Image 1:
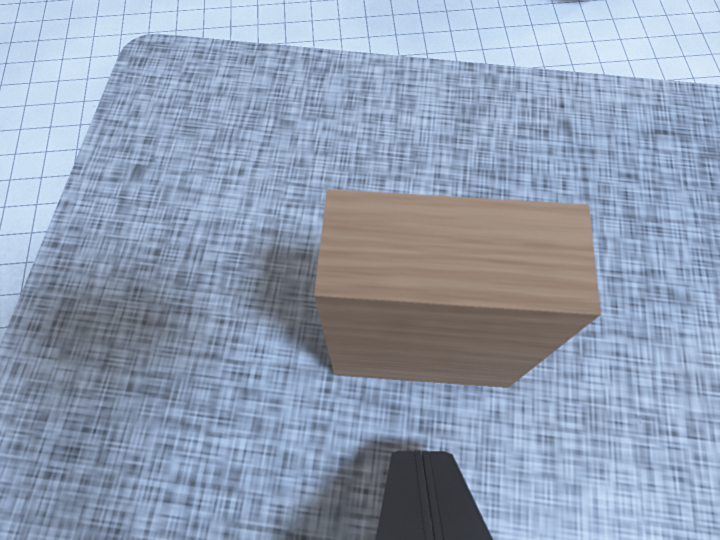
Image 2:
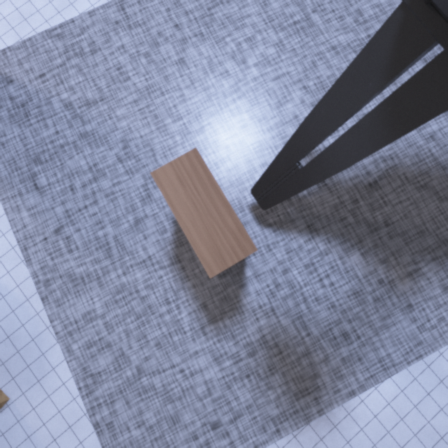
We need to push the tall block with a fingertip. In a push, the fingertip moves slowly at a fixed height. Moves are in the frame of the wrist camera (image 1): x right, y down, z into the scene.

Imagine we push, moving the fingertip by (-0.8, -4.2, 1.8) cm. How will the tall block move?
It slides, and turns clockwise by about 25° (seen from above).

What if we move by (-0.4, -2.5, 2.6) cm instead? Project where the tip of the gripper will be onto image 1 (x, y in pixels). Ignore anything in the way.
(399, 357)
